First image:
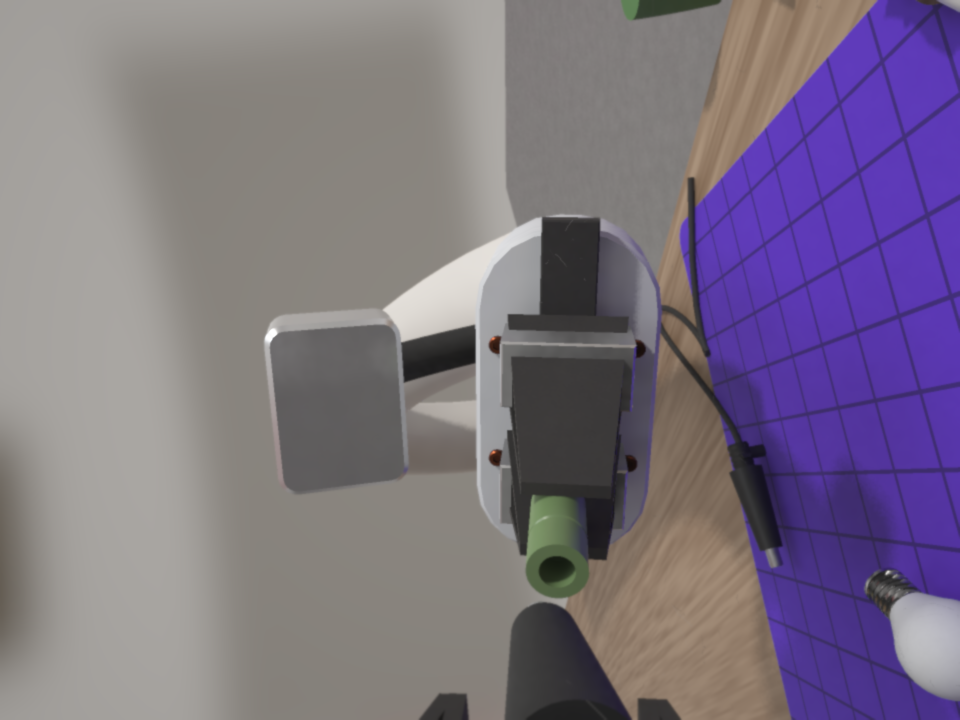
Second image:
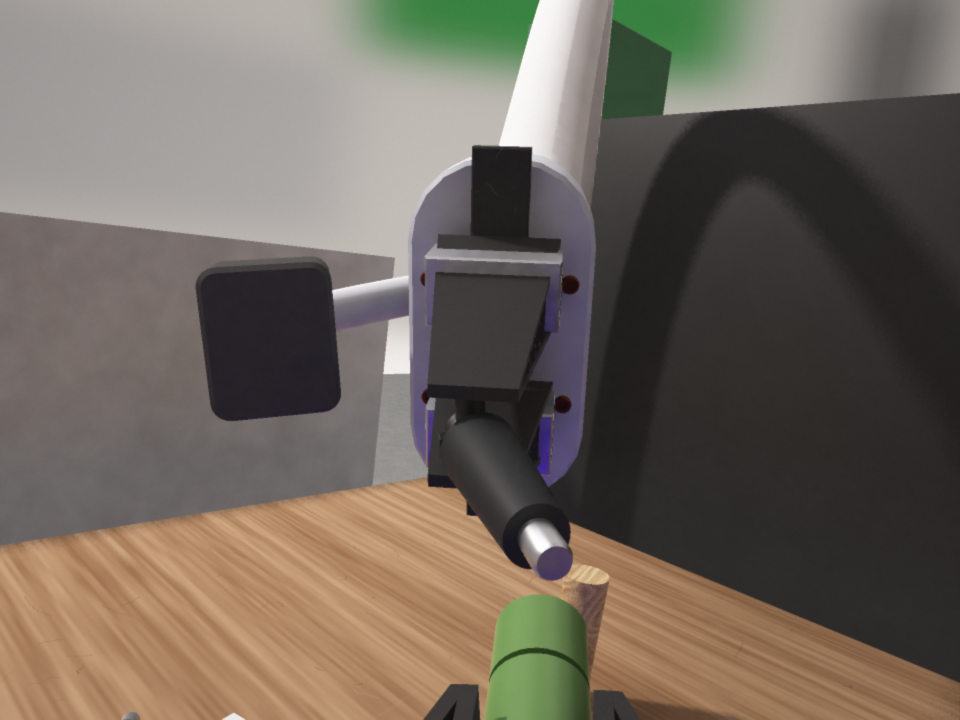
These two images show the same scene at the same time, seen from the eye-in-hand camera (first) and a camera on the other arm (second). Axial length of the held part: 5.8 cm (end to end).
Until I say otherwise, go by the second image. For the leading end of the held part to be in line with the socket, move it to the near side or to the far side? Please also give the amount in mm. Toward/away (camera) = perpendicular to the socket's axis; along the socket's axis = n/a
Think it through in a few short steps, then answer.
The second image: leading end at [554, 563], socket at [541, 632]
The first image: leading end at [540, 617], socket at [557, 571]
Let g be the gap along the axis, d the offset away from the second image's camera, and s the offset to the right in the second image
s ≈ 1.5 mm
In the second image it looks 8.9 mm out along the axis: 0.64 g - 0.77 d + 0.01 s = 8.9
In the first image it looks -2.7 mm across the axis (right is positive): 1.0 d + 0.02 s = -2.7
Solving: g = 10.6 mm, d = -2.7 mm
So: 2.7 mm to the far side
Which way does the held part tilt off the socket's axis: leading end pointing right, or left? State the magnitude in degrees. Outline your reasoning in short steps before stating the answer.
Leading end at [554, 563]
50 mm back along its center line: [475, 444]
If it were straight, that would be at [557, 414]
The difference has a component of 80.8 px left
At about 5.01 px/mm, that's 80.8 / 5.01 = 16.1 mm
Its rear end leans asin(16.1 / 50) = 19° that way, so its leading end points right
So: 19° right
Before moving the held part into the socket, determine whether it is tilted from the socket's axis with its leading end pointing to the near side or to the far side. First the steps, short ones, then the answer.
Leading end at [554, 563]
50 mm back along its center line: [475, 444]
If it were straight, that would be at [557, 414]
The difference has a component of 26.1 px to the far side
At about 4.56 px/mm, that's 26.1 / 4.56 = 5.7 mm
Its rear end leans asin(5.7 / 50) = 7° that way, so its leading end points to the near side
So: near side
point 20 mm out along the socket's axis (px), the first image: [556, 650]
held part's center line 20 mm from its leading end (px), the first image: [552, 668]
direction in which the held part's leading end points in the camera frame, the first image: [0.00, 0.00, 1.00]
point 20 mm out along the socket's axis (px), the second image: [544, 540]
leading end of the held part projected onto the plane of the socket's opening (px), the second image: [553, 615]
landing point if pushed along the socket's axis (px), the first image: [542, 578]
